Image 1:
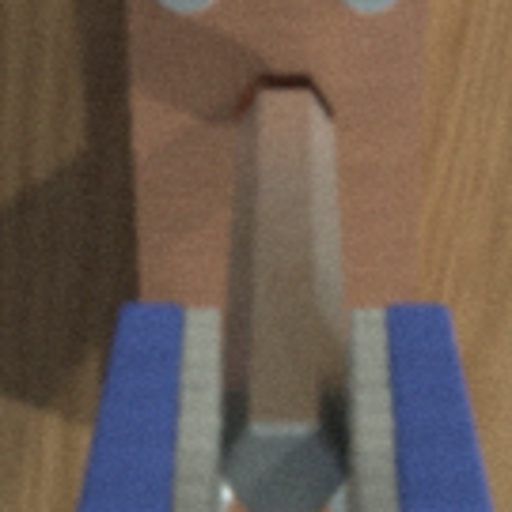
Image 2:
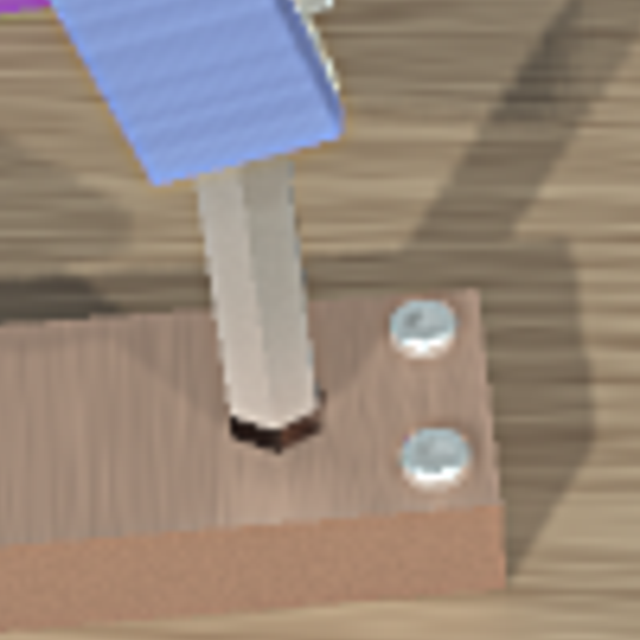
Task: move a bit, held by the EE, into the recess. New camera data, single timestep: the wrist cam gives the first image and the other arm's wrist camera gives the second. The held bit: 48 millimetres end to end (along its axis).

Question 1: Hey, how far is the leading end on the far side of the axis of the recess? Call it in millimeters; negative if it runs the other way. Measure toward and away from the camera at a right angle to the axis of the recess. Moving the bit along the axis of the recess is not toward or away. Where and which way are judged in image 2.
0
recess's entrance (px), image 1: (282, 112)
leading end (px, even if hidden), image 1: (285, 125)
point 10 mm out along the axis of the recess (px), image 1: (282, 165)
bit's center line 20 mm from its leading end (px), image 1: (284, 242)
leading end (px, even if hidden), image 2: (273, 398)
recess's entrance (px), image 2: (276, 414)
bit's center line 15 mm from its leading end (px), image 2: (257, 281)
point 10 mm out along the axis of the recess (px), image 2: (266, 338)
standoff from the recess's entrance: 2 mm
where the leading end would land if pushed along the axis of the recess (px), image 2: (275, 416)
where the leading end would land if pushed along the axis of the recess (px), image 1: (285, 113)
